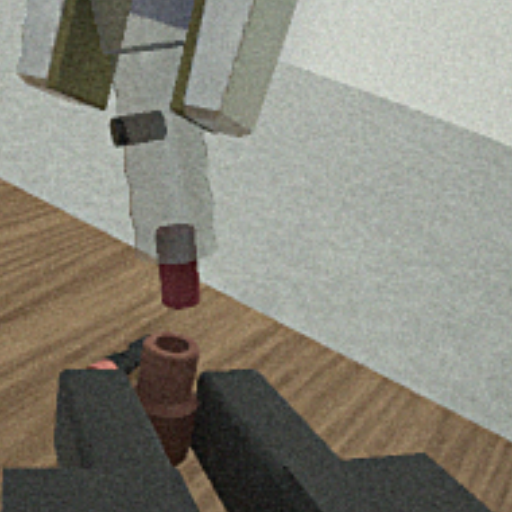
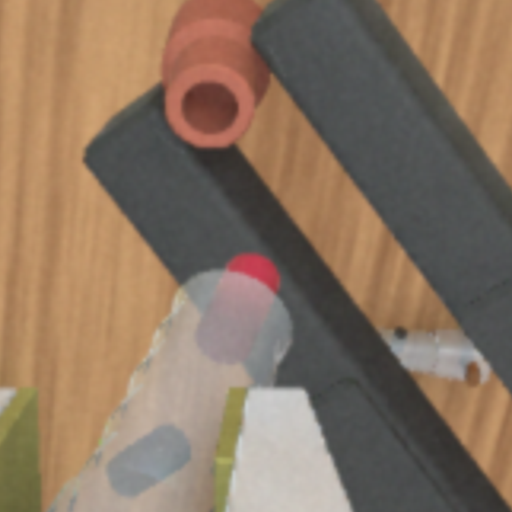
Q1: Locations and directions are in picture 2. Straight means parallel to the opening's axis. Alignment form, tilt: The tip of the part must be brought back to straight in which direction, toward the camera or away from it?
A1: The tip must be brought back 7° away from the camera.
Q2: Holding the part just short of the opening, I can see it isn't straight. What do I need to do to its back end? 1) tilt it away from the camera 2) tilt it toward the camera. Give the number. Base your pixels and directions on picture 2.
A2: 2
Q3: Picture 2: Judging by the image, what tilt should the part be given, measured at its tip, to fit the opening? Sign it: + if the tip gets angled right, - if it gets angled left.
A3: -12°
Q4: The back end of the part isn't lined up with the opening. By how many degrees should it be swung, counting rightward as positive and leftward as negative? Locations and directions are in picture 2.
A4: +12°
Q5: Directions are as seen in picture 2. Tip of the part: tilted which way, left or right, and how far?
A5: 12° to the right
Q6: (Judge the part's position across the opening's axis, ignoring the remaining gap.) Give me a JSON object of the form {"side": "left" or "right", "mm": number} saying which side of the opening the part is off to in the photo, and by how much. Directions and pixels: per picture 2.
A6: {"side": "right", "mm": 7}
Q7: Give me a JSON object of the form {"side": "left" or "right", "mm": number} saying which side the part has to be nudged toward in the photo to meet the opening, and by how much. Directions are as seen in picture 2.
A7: {"side": "left", "mm": 7}
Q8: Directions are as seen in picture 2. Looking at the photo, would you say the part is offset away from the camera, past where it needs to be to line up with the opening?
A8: Yes
